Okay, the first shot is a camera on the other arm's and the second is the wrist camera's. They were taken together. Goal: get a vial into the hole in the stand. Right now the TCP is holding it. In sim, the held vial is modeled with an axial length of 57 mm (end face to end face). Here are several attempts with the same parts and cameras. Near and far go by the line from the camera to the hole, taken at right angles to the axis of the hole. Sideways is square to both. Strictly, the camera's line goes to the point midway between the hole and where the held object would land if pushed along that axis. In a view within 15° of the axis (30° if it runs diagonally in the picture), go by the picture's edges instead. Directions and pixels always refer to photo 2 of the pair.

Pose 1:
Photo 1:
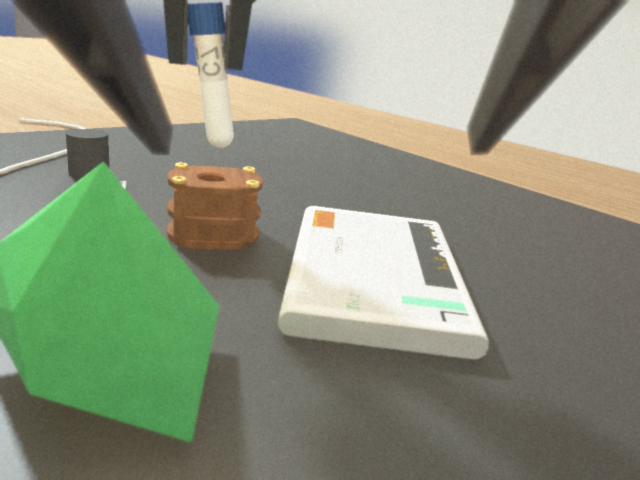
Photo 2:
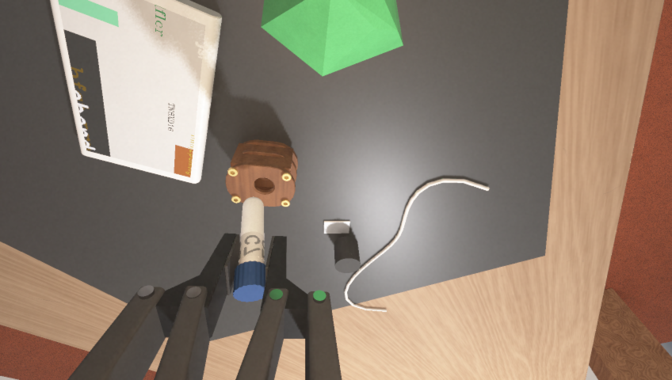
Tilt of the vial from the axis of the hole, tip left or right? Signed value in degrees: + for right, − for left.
-9

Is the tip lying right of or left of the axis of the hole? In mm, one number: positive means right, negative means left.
-4

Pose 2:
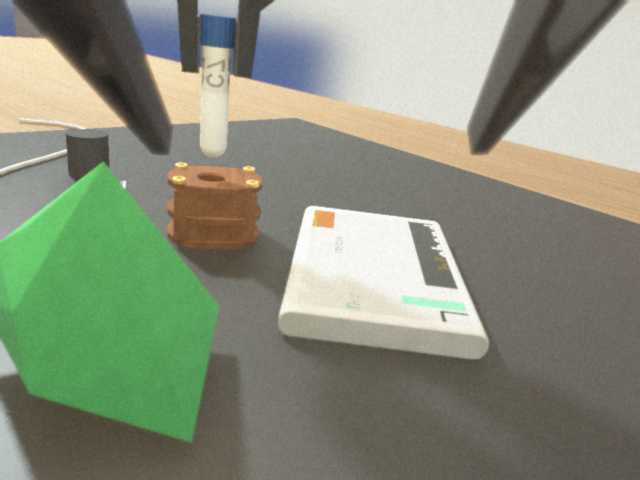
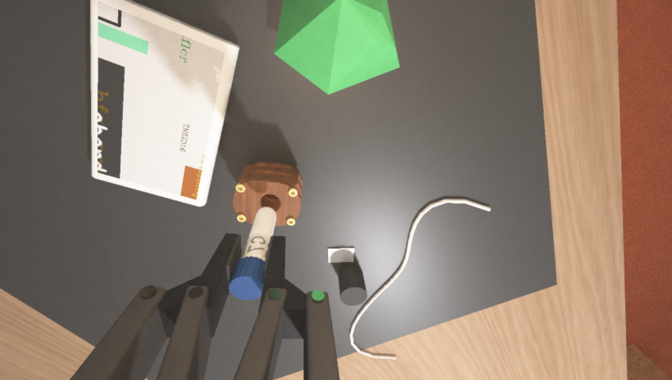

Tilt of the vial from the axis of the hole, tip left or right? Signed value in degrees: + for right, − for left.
0

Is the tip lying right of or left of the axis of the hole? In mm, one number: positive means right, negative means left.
0

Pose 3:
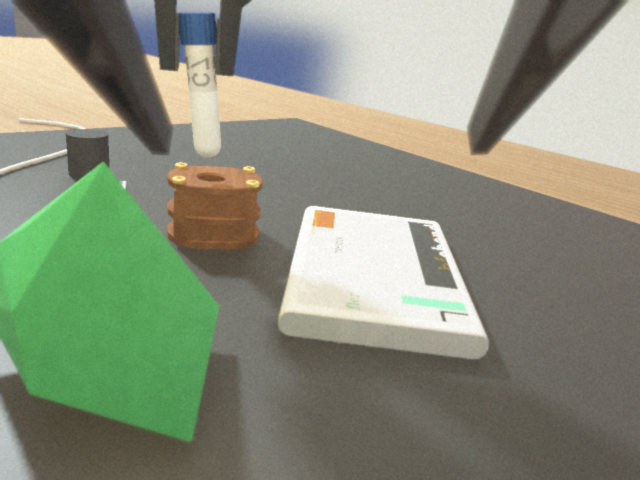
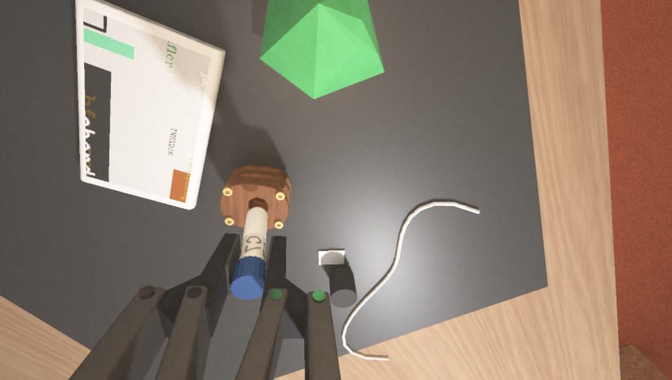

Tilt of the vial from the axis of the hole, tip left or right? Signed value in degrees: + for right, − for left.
-6

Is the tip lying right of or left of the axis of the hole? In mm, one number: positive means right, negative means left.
1
